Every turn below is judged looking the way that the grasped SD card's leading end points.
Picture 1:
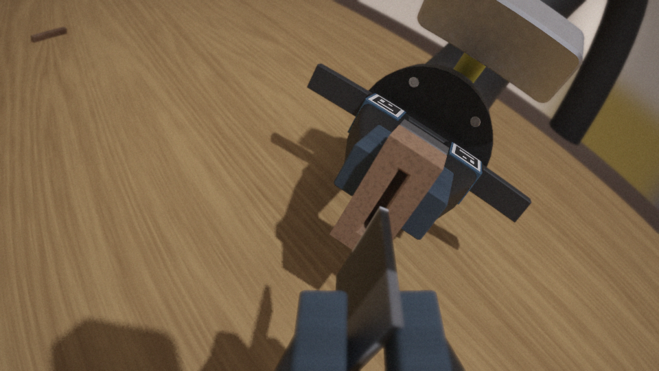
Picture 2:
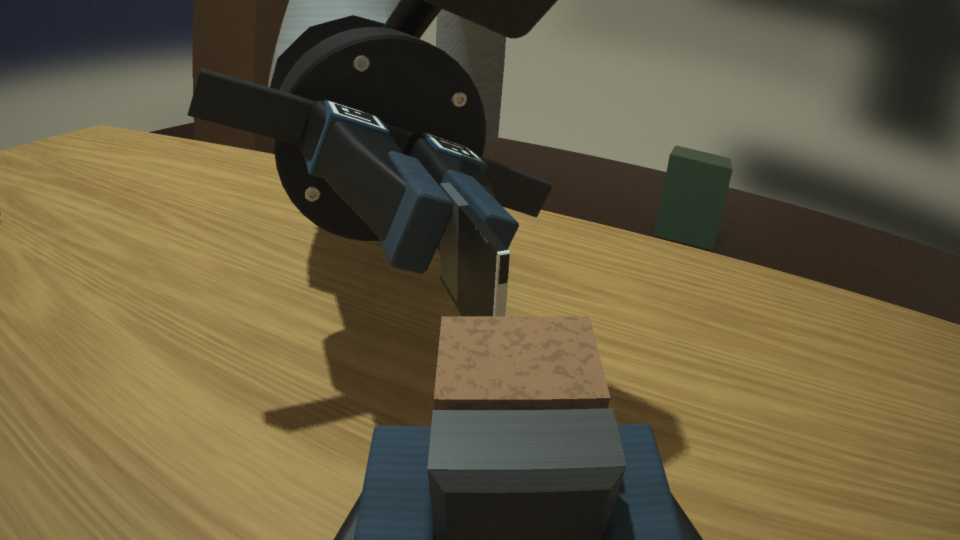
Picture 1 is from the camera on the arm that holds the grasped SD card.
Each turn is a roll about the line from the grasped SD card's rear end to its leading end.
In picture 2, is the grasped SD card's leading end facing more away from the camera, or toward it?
Toward

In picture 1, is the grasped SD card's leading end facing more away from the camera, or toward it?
Away

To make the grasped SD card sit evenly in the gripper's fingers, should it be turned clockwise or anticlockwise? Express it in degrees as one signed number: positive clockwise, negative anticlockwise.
-24
